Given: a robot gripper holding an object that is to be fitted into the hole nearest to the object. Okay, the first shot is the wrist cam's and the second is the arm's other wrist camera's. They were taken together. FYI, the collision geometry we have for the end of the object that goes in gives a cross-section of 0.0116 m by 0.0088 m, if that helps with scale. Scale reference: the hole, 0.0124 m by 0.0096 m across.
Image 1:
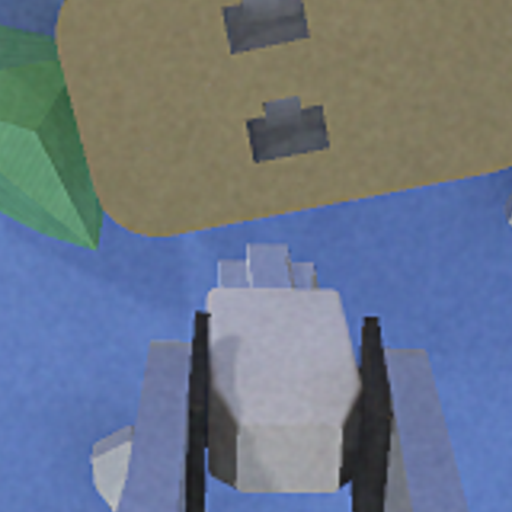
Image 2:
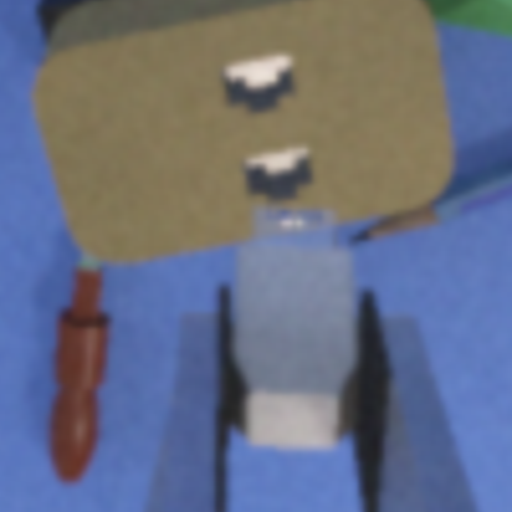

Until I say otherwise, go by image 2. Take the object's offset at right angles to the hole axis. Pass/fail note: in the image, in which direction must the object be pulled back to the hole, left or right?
Left
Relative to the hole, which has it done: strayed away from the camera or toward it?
away
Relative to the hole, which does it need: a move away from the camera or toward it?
toward
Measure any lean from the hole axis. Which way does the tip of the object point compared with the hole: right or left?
Right
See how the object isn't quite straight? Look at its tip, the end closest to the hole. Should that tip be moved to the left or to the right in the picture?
Left
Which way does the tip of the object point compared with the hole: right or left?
Right
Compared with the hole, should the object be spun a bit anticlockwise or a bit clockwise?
anticlockwise
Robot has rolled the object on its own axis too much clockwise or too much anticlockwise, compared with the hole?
clockwise
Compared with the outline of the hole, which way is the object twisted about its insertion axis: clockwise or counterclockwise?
It's twisted clockwise.
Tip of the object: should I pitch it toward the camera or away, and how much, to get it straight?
Away, 3°
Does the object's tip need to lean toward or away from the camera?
It needs to lean away from the camera.
